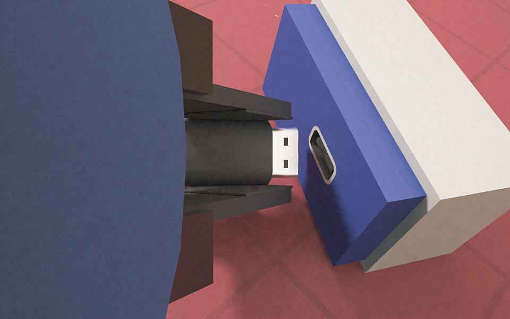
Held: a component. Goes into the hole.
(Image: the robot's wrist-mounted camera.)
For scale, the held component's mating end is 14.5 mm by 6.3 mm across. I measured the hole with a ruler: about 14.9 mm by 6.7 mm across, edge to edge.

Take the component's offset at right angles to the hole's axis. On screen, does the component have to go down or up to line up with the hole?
Down

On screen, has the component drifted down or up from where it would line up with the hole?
Up

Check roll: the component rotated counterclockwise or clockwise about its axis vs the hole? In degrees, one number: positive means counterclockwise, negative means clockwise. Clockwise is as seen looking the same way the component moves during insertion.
-37

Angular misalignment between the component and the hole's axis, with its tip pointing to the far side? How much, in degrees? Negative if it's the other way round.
-4

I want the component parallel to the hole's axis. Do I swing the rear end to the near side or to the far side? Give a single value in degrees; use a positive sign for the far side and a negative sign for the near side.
-4

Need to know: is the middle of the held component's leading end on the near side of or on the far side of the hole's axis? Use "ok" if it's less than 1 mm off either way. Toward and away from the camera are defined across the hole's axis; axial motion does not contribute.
Far side

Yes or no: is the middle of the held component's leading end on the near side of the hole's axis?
No

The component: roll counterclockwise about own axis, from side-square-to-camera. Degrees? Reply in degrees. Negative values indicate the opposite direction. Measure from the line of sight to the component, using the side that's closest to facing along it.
0

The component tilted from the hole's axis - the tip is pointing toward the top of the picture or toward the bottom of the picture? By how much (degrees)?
Down, 7 deg

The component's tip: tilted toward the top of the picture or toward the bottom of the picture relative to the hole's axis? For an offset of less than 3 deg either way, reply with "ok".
Down
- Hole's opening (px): [321, 154]
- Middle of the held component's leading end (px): [295, 152]
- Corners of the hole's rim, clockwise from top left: [315, 127], [335, 169], [327, 183], [309, 141]
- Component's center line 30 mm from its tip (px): [192, 152]
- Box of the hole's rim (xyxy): [309, 127, 335, 183]
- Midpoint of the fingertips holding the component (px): [256, 152]
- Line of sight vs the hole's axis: 63 deg
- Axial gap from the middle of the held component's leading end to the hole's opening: 5.2 mm
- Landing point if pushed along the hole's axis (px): [311, 150]
